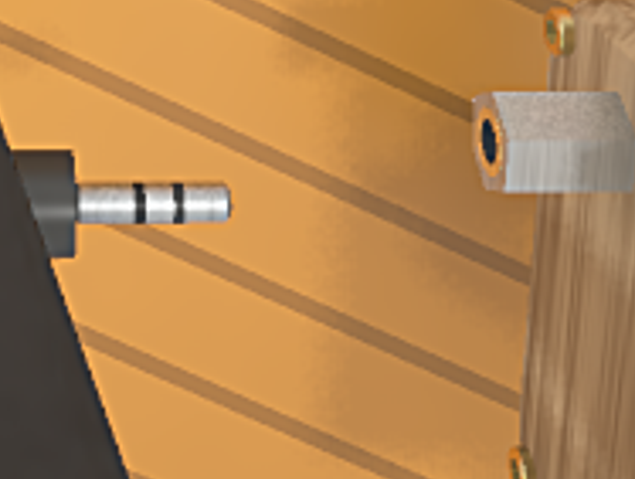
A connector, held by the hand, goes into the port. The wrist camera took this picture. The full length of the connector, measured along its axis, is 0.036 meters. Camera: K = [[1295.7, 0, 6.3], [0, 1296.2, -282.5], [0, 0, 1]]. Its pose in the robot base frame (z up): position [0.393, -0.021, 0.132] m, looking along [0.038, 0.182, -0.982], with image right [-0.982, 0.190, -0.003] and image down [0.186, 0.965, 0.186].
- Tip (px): [229, 202]
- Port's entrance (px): [489, 141]
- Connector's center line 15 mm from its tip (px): [61, 203]
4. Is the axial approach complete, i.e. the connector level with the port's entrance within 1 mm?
No
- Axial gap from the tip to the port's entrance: 27 mm
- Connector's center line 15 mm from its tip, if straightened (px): [61, 201]
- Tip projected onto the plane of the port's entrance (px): [530, 202]
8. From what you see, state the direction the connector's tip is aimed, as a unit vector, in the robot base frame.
[-0.98, 0.20, -0.03]
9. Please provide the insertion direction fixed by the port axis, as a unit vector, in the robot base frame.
[-0.98, 0.19, 0.00]
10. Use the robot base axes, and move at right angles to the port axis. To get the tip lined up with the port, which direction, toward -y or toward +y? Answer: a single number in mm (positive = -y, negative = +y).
0
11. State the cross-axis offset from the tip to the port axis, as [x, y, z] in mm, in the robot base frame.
[0.0, -0.2, -10.3]
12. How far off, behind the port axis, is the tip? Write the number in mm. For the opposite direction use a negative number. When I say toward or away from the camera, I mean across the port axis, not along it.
-9
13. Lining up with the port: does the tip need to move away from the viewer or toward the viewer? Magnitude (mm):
Away, 9 mm
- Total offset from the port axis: 10 mm
